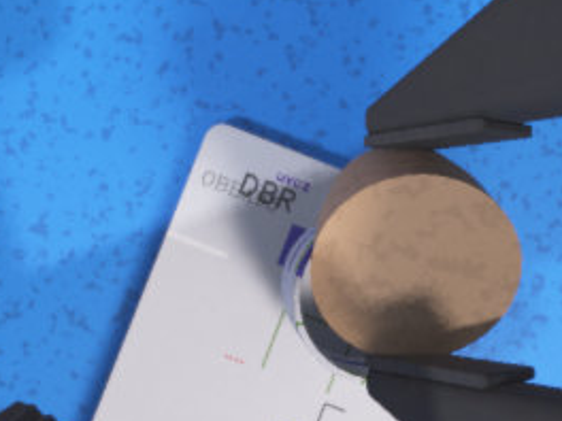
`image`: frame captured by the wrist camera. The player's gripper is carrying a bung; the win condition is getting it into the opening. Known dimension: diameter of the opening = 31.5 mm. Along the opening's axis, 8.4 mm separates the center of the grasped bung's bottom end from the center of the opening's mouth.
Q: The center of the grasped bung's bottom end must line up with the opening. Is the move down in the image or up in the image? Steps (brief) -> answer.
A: Leading end at (397,211), opening at (379,299)
Gap along the axis ≈ 8.4 mm
Pushed straight in, it lands at (388,211)
Its miss has a component of 87.3 px up in the image
Scale that way ≈ 5.14 px/mm
Offset = 87.3 / 5.14 = 17.0 mm
=> Down
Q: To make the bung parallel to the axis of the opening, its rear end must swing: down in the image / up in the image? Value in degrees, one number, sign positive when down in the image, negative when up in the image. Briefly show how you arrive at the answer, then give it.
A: Leading end at (397,211)
20 mm back along its center line: (411,260)
If it were straight, that would be at (425,209)
The difference has a component of 51.2 px down in the image
At about 6.27 px/mm, that's 51.2 / 6.27 = 8.2 mm
Its rear end leans asin(8.2 / 20) = 24° that way, so its leading end points up in the image
=> -24
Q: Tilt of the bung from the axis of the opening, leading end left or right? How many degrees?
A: Right, 5 deg
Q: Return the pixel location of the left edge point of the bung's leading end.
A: (326,208)
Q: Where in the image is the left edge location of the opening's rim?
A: (299,299)
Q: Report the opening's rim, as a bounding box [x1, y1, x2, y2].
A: [299, 218, 459, 379]
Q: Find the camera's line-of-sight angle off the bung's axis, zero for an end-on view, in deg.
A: 24 deg
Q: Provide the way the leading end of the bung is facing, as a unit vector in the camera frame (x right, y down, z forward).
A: [0.05, -0.41, 0.91]
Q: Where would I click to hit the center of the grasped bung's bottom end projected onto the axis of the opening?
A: (388,303)
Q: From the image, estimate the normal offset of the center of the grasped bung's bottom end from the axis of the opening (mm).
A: 17.1 mm
